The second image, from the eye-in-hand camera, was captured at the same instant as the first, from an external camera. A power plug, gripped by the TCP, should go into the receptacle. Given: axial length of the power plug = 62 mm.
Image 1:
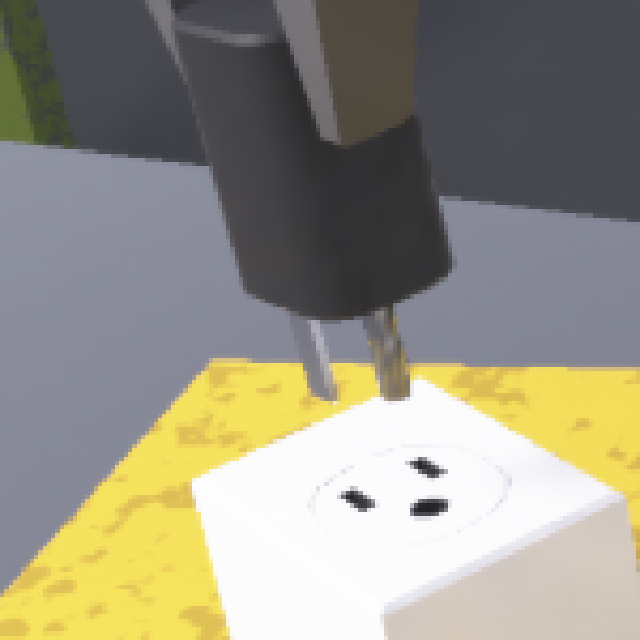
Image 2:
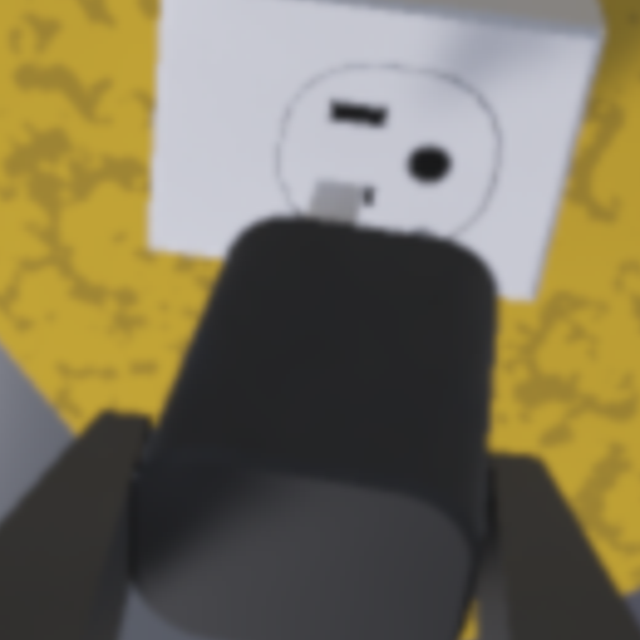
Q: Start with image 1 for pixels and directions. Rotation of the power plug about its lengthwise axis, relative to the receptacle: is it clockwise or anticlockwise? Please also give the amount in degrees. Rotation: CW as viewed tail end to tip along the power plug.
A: Anticlockwise, 2 deg

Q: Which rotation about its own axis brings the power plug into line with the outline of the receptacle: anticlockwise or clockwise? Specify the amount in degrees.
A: Clockwise, 2 deg

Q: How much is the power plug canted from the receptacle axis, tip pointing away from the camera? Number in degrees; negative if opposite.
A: -5

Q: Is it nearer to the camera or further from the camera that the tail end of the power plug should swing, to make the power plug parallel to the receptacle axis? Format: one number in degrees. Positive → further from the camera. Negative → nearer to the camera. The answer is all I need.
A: -5

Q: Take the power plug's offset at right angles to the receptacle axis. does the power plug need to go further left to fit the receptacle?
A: no

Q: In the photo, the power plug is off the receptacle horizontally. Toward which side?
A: The left side

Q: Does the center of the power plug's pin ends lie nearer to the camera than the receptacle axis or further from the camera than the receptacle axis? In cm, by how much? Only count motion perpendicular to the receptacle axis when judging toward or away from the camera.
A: 0.0 cm

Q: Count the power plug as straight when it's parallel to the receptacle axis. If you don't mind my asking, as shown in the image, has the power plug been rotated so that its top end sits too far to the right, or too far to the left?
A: Its top end sits 2° too far to the left.

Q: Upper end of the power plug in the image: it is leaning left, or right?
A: left
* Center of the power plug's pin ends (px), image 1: (377, 390)
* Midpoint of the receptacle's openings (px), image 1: (409, 494)
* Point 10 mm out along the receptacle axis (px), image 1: (397, 438)
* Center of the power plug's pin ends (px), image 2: (376, 233)
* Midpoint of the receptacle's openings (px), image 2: (388, 159)
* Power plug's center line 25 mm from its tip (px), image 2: (350, 343)
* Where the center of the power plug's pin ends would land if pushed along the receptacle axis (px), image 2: (380, 165)
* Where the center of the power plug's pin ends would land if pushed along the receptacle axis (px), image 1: (400, 495)
